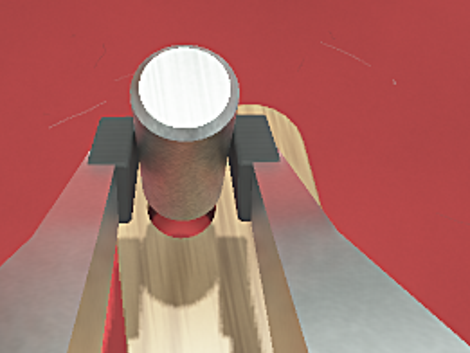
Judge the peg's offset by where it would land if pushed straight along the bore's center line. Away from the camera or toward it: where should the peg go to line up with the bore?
Away from it

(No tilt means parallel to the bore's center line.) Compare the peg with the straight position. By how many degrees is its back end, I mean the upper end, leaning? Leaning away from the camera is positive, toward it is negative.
-6°

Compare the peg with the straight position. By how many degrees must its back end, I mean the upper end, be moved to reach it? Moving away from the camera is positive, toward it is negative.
+6°
